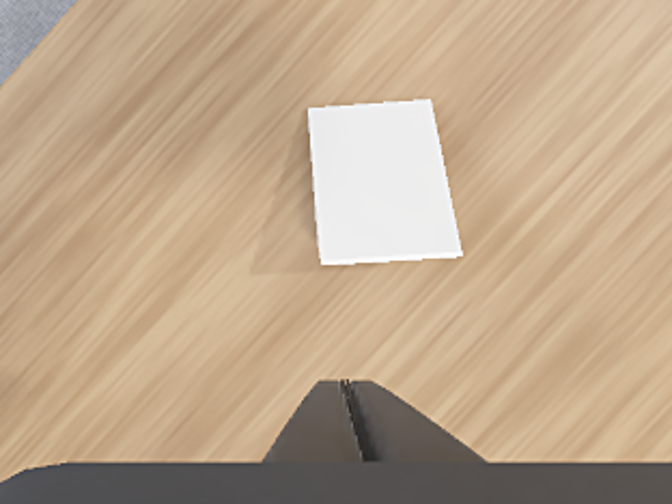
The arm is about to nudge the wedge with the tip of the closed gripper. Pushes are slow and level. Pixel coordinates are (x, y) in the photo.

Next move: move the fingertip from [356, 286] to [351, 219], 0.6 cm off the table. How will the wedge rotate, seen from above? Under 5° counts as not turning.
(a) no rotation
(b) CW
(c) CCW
b
